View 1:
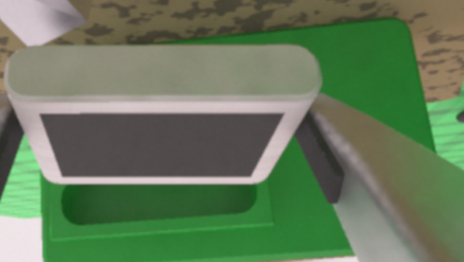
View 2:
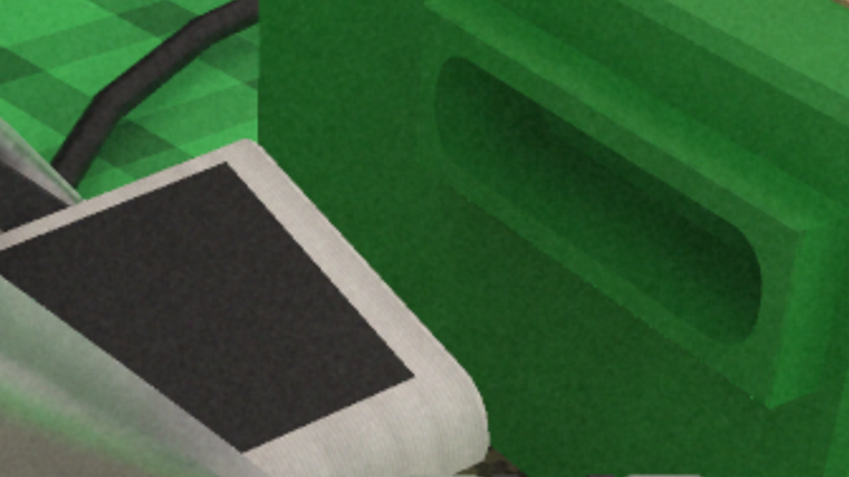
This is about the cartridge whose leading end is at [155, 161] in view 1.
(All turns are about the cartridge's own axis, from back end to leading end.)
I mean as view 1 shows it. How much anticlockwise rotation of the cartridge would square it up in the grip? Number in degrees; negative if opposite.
0
